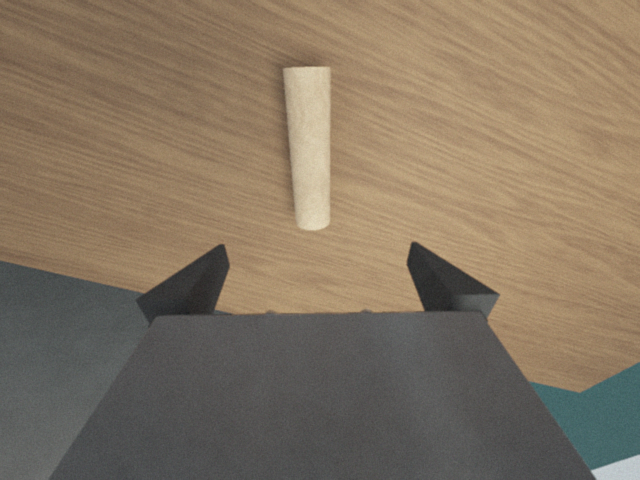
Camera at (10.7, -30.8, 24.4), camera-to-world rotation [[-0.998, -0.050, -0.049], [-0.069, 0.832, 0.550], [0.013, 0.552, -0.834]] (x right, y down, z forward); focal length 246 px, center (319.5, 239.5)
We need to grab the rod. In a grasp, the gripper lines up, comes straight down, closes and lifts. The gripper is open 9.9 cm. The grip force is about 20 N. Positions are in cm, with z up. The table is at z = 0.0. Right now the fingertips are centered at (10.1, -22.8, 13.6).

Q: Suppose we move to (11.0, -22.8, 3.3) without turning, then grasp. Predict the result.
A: It slips out as the fingers close.

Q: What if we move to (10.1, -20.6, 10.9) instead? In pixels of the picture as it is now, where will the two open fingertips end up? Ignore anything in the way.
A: (243, 257) and (387, 255)

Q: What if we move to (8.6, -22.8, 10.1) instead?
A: (266, 224) and (414, 222)

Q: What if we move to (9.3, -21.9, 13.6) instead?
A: (243, 268) and (417, 266)

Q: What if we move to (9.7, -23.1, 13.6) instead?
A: (233, 251) and (416, 248)

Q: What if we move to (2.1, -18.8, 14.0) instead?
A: (361, 315) and (516, 313)

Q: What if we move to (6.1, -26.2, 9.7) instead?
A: (306, 175) and (468, 174)

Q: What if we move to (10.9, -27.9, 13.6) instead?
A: (192, 158) and (422, 156)

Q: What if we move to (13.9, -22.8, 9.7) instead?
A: (187, 216) and (334, 215)
